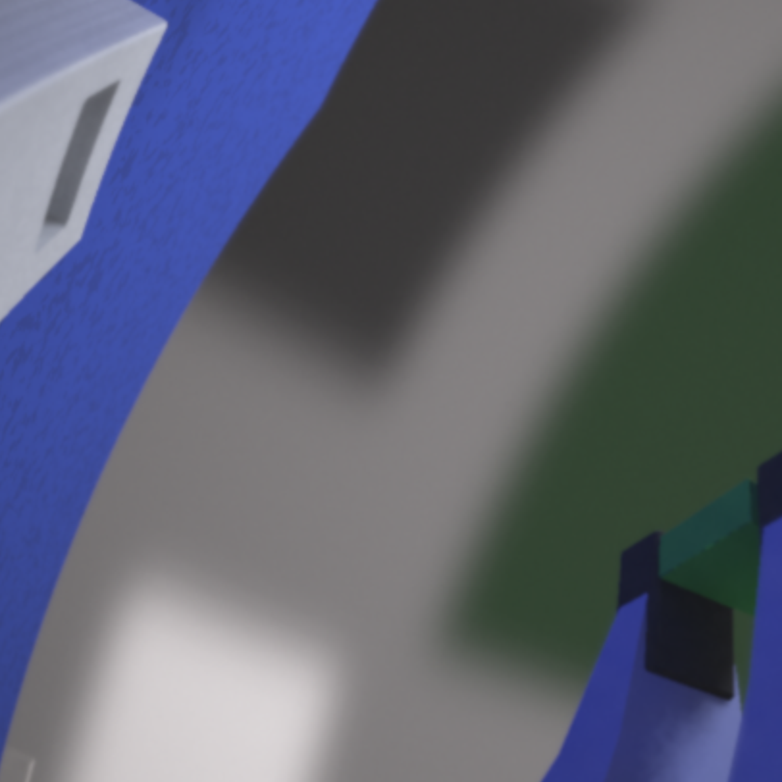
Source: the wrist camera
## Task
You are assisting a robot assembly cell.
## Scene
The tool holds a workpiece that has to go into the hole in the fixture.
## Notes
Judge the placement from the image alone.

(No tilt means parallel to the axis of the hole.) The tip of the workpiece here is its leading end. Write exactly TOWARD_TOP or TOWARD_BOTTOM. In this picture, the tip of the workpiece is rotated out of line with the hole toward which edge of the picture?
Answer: TOWARD_BOTTOM
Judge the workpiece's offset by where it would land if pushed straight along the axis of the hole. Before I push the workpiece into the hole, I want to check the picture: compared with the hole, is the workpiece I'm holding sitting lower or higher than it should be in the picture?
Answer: lower
